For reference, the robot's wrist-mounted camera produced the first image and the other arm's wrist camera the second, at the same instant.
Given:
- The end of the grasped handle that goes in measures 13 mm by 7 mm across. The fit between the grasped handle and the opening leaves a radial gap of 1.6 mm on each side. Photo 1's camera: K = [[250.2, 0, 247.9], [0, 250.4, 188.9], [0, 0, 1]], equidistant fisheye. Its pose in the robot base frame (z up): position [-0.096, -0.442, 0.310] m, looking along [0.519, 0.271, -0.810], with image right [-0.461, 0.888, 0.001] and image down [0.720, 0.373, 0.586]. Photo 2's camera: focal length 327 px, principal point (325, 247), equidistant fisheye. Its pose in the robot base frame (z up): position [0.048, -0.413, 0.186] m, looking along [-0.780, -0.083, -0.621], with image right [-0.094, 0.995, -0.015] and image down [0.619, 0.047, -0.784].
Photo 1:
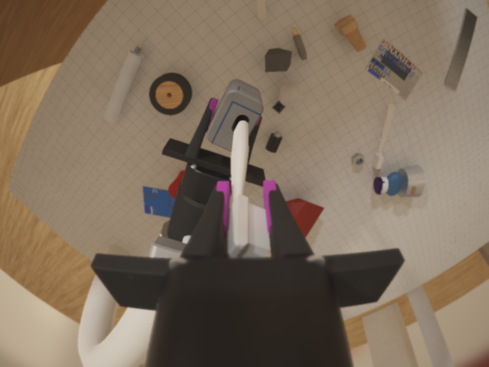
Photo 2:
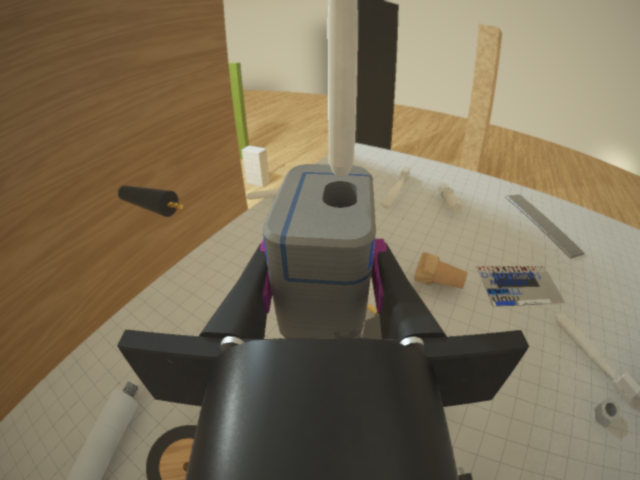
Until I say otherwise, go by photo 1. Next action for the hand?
It's lined up and straight, so push it straight in.
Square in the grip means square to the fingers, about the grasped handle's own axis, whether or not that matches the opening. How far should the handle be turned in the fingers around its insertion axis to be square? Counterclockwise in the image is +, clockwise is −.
28°
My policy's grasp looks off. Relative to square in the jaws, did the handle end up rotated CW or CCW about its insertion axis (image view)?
CW
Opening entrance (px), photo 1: (240, 124)
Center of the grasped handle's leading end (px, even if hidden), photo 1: (241, 126)
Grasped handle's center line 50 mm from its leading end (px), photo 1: (239, 162)
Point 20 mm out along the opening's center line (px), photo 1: (239, 135)
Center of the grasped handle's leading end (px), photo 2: (341, 170)
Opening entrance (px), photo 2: (340, 193)
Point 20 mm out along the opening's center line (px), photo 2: (341, 128)
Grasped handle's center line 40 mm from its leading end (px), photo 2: (343, 26)
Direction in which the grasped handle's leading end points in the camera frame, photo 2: [0.01, 0.78, 0.62]
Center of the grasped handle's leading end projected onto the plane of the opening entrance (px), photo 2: (341, 191)
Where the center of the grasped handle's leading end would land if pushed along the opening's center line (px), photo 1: (241, 123)
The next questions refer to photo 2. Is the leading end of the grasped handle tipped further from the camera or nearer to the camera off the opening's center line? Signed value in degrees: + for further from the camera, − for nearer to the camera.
0
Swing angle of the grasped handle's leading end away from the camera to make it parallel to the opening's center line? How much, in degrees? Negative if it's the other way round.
0
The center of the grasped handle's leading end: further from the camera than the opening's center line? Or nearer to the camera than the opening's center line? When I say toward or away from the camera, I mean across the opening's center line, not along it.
Further
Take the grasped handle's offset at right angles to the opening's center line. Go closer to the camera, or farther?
Closer.
